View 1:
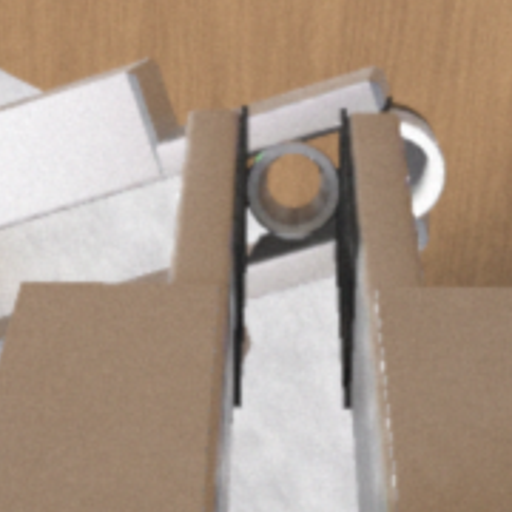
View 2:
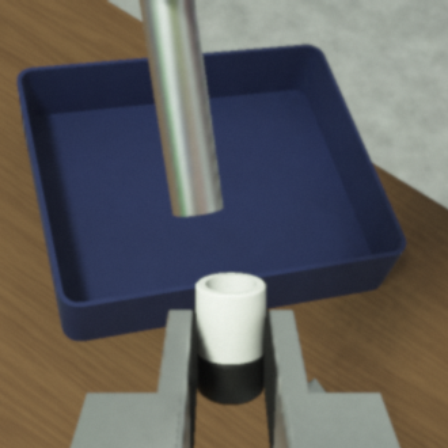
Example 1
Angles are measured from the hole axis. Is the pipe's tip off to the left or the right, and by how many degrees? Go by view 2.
The right, 8°
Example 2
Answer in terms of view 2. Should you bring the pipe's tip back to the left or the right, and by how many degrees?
The left, 8°
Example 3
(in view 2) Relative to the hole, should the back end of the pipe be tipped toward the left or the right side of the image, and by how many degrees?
Toward the right side, 8 degrees
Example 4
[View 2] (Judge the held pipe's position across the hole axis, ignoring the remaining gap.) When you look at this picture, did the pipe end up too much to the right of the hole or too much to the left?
left
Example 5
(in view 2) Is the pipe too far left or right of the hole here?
left
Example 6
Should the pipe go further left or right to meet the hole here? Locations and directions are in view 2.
right
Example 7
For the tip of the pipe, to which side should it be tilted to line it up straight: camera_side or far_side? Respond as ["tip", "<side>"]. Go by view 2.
["tip", "far_side"]
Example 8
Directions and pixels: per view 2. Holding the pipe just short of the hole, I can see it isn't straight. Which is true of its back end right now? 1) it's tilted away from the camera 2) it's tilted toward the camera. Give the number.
1
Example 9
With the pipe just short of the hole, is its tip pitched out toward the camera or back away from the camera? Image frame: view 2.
Out toward the camera
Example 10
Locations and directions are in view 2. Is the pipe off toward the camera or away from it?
toward
